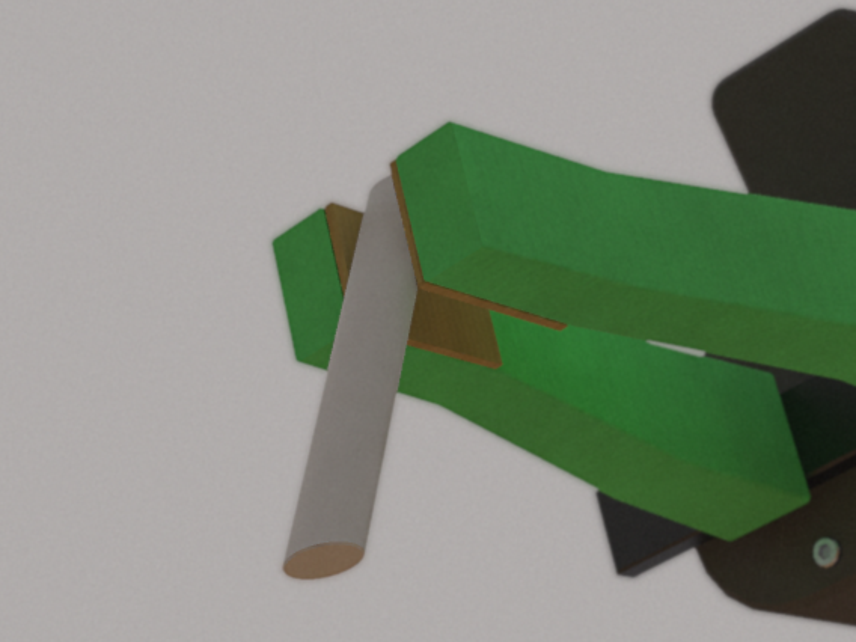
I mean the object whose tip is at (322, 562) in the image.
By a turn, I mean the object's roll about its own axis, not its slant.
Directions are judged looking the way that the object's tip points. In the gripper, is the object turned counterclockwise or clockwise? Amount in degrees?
12° counterclockwise
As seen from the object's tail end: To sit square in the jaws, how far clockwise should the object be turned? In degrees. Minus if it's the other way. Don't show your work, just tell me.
12
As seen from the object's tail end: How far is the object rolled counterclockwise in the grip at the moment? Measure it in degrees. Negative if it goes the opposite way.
12
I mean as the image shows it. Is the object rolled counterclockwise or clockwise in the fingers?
Clockwise
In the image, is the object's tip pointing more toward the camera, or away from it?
Toward
